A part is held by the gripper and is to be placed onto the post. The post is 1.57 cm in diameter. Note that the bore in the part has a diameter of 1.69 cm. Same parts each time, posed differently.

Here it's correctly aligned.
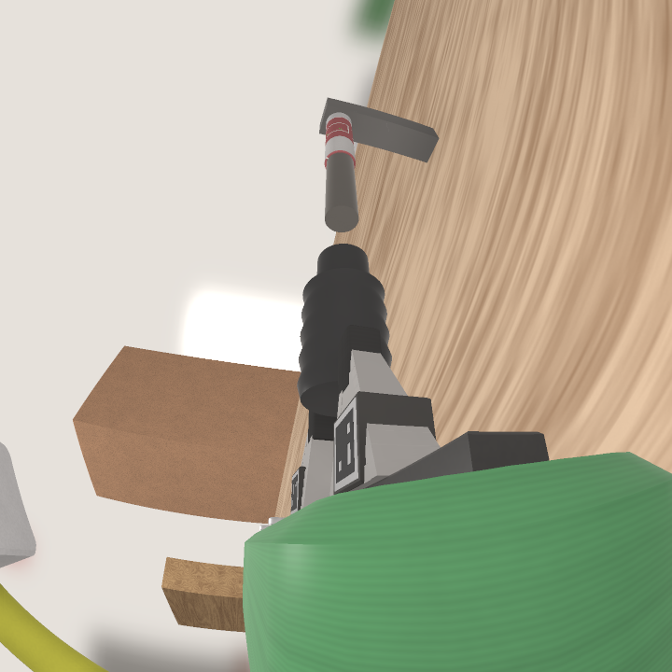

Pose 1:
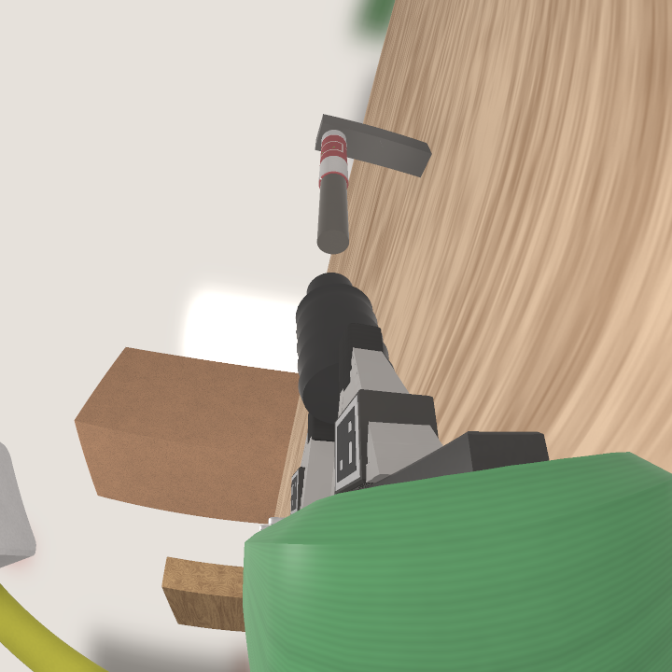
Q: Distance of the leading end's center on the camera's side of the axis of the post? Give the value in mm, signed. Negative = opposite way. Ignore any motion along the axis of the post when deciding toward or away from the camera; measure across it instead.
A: -2.1
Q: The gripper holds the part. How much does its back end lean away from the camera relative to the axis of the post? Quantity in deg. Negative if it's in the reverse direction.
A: -18
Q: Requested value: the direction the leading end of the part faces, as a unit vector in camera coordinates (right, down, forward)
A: [-0.11, -0.61, 0.79]
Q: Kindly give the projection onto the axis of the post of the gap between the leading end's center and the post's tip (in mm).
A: 31.1

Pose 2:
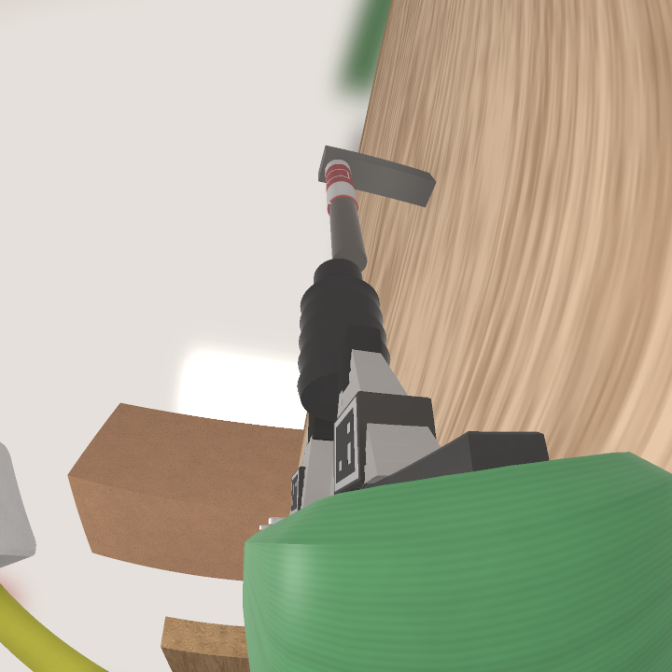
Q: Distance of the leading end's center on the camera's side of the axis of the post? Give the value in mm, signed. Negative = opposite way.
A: 1.5
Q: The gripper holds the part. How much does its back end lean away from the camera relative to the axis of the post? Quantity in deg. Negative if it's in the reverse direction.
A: 0
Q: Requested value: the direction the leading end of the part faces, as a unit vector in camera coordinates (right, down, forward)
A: [-0.04, -0.72, 0.69]
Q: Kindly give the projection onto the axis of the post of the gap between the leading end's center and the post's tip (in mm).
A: 12.9

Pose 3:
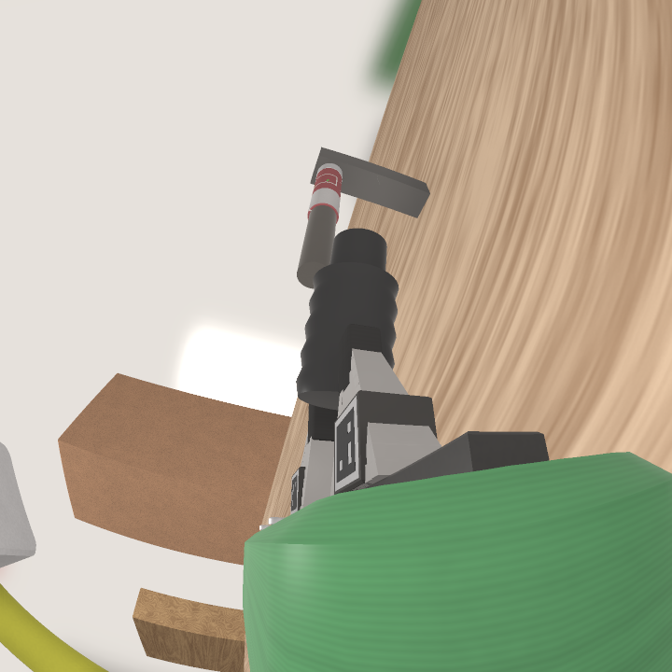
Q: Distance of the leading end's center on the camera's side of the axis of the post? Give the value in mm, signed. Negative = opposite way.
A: 26.7
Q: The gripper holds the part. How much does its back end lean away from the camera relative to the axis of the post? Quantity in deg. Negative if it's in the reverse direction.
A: 20
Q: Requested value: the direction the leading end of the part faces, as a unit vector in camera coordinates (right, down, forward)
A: [0.12, -0.92, 0.38]
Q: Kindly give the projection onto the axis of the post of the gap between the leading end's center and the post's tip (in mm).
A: 12.3

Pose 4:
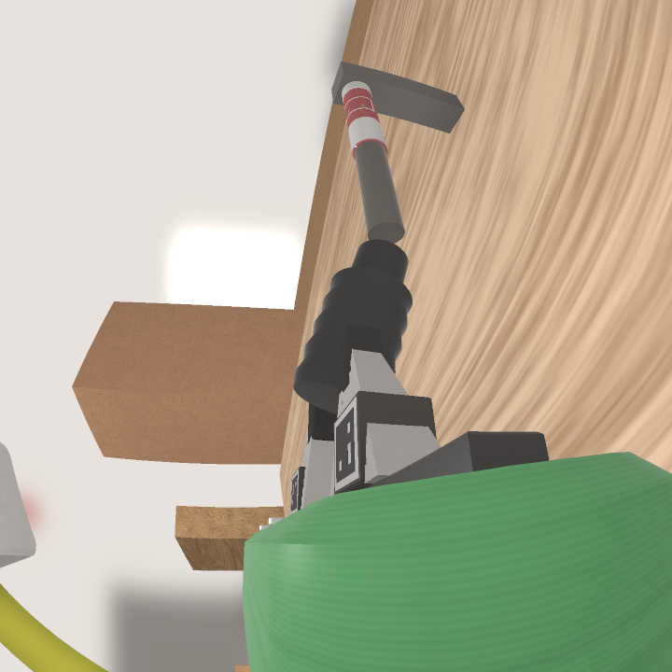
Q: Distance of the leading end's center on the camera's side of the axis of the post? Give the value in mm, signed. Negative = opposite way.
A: 3.2
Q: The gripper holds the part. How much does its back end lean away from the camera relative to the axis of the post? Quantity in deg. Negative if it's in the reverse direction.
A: -11
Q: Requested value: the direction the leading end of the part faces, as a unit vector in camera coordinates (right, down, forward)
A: [0.30, -0.84, 0.45]
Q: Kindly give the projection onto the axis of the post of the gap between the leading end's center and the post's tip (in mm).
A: 13.7

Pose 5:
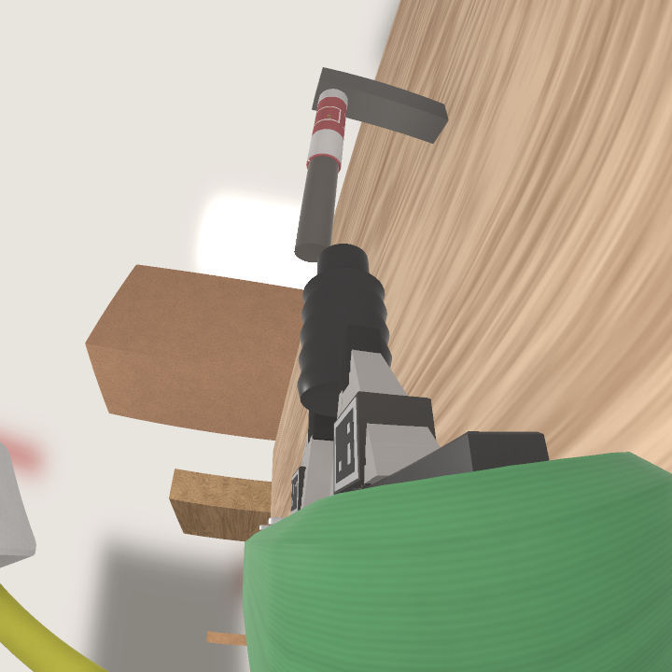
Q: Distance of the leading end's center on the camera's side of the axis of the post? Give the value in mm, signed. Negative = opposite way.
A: 8.2
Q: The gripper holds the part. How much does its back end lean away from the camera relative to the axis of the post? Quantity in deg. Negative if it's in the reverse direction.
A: -15
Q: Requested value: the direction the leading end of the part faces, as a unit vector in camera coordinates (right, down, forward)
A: [0.00, -0.83, 0.56]
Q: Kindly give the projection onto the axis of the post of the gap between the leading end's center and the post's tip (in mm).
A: 7.9

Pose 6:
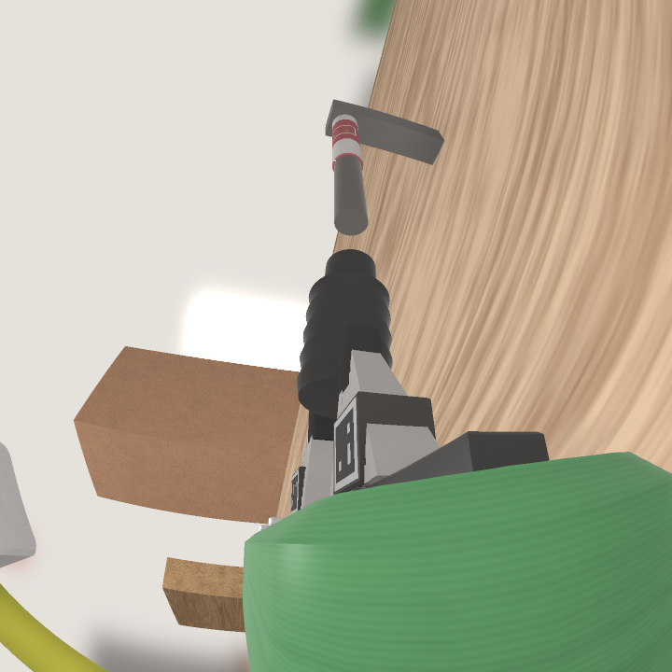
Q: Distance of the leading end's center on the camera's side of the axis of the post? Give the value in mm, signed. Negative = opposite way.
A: -1.8
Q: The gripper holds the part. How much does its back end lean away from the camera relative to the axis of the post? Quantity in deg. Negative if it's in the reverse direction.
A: -4
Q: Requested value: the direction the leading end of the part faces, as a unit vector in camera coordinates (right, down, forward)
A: [0.06, -0.79, 0.61]
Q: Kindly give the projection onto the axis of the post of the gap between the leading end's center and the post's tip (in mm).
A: 28.1

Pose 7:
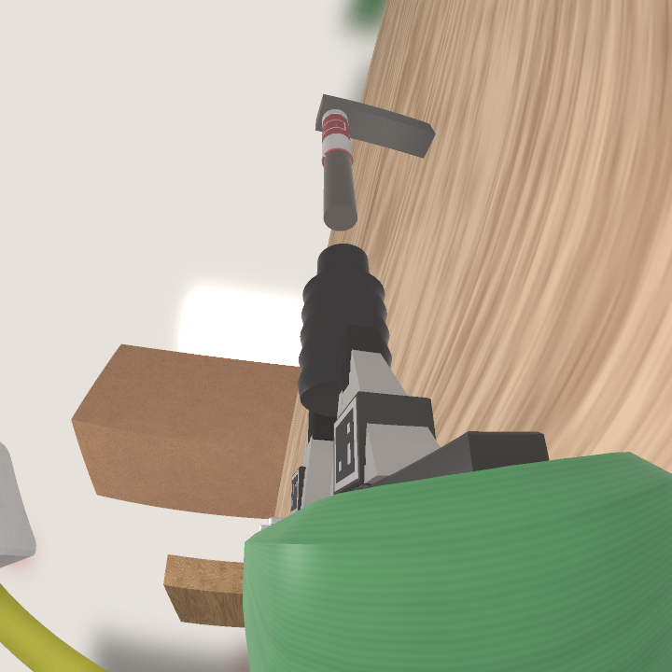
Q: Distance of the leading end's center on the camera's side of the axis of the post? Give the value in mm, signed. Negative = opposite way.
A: 0.0
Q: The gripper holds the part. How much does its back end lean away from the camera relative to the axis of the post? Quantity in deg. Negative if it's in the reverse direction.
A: -1
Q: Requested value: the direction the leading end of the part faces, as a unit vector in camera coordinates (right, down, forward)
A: [0.00, -0.83, 0.56]
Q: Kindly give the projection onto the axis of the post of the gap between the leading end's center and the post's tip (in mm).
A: 28.8
